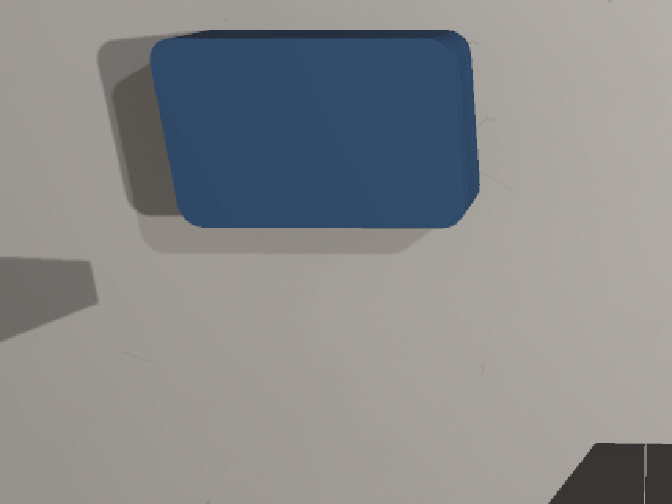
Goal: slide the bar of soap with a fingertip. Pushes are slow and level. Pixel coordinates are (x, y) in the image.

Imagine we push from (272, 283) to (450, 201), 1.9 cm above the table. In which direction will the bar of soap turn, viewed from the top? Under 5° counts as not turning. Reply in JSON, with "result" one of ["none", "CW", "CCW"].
{"result": "CCW"}
